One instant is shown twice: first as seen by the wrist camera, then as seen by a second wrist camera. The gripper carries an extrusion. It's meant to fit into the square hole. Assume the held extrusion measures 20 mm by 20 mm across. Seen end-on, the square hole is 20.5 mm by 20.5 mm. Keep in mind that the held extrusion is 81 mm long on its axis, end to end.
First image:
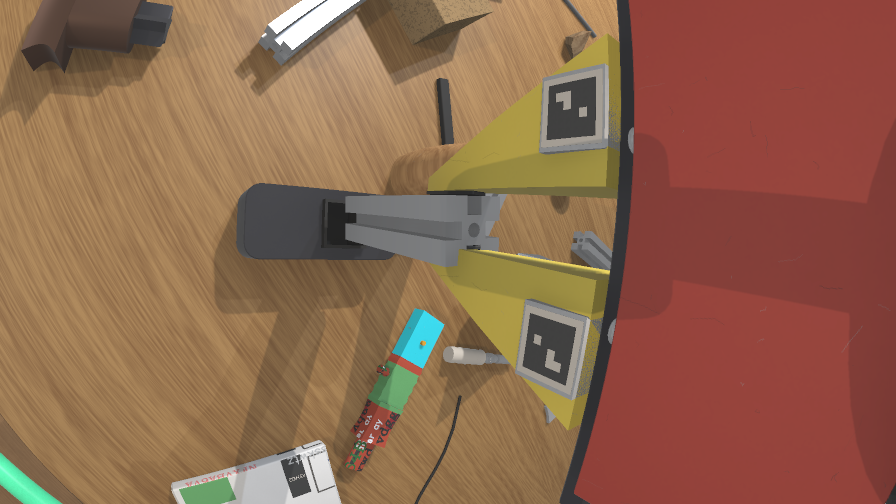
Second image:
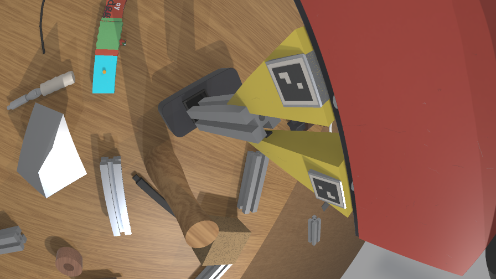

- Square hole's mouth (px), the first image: x=346, y=224
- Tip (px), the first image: x=365, y=217
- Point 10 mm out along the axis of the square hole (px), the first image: x=355, y=223
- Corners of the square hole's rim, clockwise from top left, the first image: x=328, y=201, x=365, y=205, x=364, y=245, x=326, y=244
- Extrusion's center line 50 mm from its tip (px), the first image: x=418, y=223
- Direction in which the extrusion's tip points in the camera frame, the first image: [-0.57, -0.12, 0.81]
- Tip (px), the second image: x=201, y=113
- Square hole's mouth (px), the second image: x=200, y=106
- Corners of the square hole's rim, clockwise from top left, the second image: x=185, y=102, x=204, y=91, x=213, y=110, x=195, y=121
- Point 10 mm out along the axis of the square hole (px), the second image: x=204, y=108
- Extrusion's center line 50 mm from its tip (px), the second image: x=231, y=115
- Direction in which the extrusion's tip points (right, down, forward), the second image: [-0.57, -0.12, 0.81]
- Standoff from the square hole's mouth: 11.3 mm
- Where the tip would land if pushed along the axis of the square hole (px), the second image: x=197, y=111
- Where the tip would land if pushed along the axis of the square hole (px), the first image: x=354, y=218

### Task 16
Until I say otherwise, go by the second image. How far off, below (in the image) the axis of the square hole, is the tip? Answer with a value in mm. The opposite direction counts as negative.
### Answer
5.3

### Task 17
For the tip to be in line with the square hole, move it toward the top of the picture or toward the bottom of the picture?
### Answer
Up

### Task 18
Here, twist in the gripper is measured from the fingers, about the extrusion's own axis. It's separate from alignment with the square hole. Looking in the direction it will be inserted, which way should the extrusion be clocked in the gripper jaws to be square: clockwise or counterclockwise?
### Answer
Clockwise

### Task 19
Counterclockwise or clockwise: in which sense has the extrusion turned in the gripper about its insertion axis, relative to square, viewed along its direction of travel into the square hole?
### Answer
Counterclockwise

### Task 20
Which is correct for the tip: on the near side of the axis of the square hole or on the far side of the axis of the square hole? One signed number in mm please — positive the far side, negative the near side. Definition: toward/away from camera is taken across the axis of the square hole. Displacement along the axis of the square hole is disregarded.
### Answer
-0.4

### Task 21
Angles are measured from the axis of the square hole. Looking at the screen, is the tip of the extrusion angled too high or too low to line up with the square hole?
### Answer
Too low

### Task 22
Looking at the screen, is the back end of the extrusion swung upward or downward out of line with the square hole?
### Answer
upward
